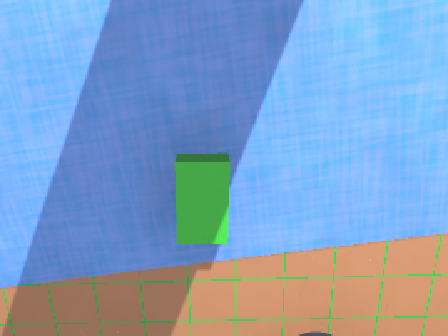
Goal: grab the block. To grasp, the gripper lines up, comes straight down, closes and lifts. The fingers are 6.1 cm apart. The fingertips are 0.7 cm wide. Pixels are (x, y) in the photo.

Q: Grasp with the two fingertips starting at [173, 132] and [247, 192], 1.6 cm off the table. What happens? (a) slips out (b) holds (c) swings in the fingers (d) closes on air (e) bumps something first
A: a
